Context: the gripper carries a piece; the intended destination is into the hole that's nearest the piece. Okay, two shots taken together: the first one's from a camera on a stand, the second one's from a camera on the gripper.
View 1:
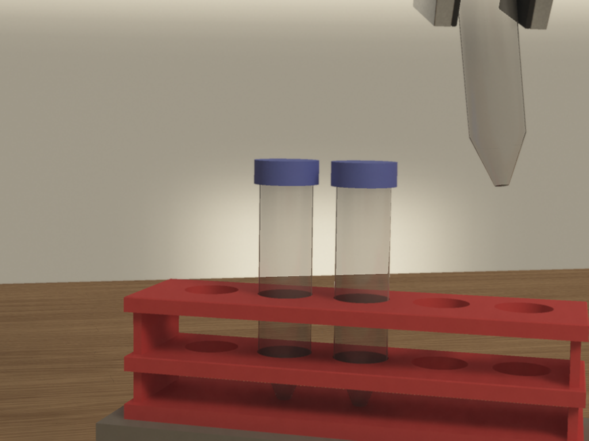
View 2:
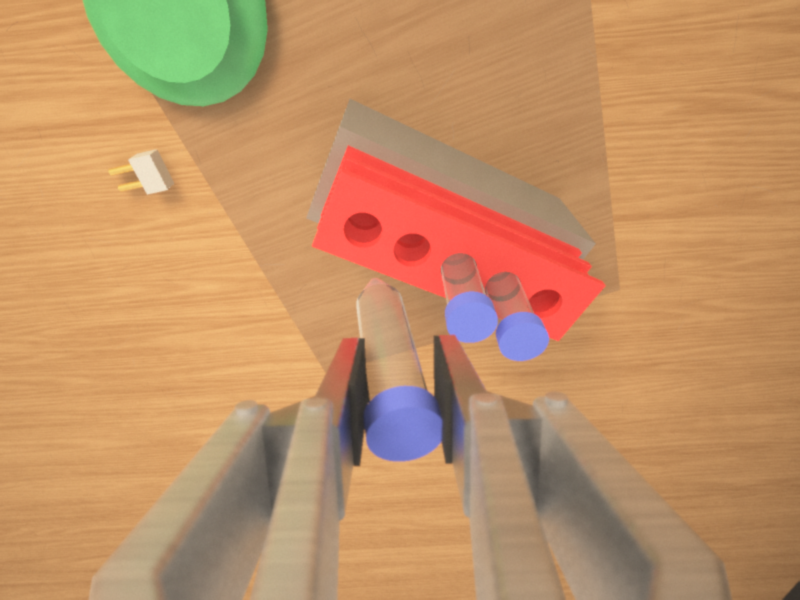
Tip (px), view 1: [501, 185]
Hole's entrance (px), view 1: [523, 307]
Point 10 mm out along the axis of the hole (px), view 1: [524, 277]
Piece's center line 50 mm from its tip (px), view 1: [489, 32]
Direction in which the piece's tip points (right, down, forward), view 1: [0.11, 0.98, 0.14]
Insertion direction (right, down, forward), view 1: [-0.01, 0.99, 0.10]
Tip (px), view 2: [375, 282]
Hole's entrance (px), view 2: [363, 230]
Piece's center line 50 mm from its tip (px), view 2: [390, 357]
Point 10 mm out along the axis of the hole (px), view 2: [362, 239]
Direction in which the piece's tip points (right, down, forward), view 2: [-0.13, -0.55, 0.82]
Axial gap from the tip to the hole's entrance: 40.0 mm
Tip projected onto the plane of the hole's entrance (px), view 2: [377, 240]
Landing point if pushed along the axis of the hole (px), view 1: [497, 305]

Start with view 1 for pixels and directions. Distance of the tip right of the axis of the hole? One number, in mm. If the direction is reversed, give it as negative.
-8.4

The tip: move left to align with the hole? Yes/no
No

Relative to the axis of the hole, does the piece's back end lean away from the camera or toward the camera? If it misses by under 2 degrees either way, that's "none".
Toward

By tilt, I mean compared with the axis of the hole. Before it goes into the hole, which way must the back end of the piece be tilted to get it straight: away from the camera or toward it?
The back end must be tilted 4° away from the camera.

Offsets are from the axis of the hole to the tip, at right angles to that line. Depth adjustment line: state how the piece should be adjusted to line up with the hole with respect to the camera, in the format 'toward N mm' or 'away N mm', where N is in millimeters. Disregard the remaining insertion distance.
toward 2.5 mm

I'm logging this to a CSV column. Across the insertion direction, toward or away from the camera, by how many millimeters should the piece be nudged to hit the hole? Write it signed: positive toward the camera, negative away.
2.5

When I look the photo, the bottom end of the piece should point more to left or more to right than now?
left

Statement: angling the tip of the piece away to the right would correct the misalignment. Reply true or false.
false
